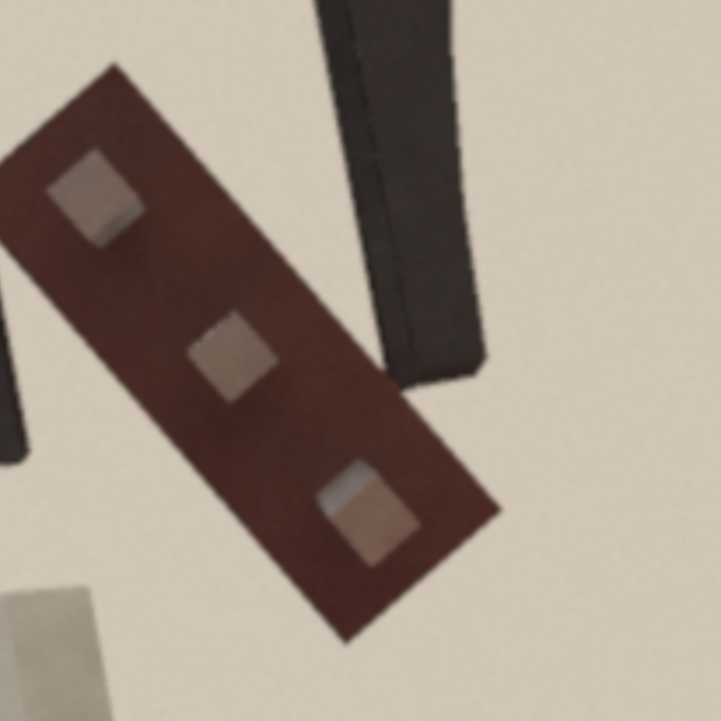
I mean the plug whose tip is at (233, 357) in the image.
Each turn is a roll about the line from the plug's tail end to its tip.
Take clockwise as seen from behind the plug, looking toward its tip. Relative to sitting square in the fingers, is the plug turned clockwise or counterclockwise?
clockwise
